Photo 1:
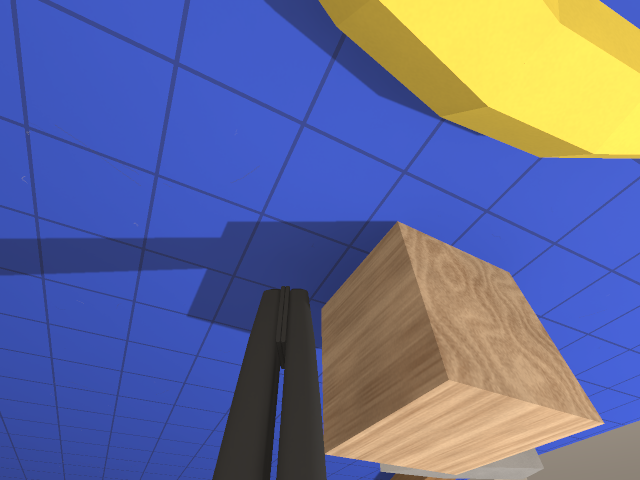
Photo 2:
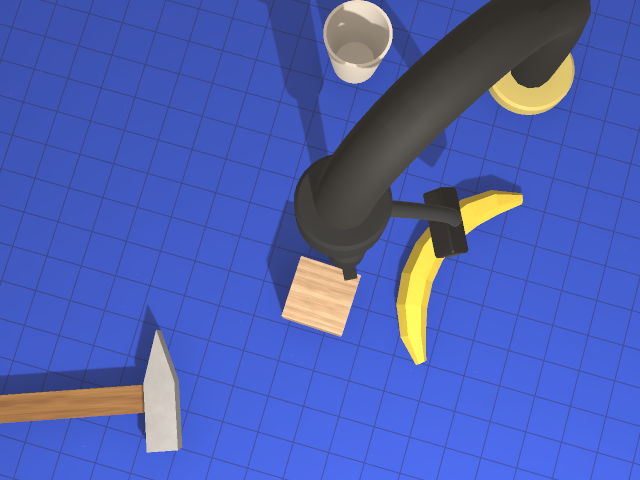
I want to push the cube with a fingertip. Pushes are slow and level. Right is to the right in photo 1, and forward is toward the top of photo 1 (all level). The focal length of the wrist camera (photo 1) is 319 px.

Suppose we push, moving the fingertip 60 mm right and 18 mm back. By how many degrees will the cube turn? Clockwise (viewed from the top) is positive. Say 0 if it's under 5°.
23

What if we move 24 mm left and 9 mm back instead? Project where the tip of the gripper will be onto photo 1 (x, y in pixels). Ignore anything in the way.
(224, 317)

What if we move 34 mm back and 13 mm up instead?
(291, 384)
